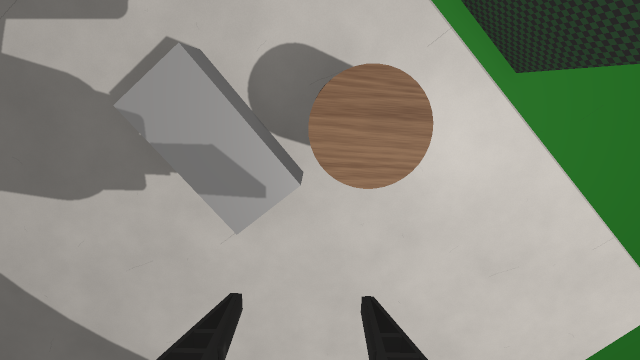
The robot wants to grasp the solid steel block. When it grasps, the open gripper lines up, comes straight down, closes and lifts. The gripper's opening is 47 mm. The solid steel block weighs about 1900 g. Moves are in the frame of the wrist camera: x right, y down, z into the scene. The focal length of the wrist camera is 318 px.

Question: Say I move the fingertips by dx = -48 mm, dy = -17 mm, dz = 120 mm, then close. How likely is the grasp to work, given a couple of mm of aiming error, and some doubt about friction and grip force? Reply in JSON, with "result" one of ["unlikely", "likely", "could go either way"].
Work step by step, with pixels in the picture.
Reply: Open fingertips: (217, 220) and (278, 222)
Their height above the table: 14 mm
Way in: clear.
The fingers overlap it by 22 mm from their tips.
They meet a corner or a slope.
That's too steep for friction to hold.
Answer: {"result": "unlikely"}

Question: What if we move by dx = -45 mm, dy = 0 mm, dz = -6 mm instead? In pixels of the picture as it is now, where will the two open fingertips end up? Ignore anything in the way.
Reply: (121, 306) and (245, 309)

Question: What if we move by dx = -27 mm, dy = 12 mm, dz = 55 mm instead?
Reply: (218, 285) and (301, 287)

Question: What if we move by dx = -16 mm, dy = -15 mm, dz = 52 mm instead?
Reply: (236, 238) and (320, 240)
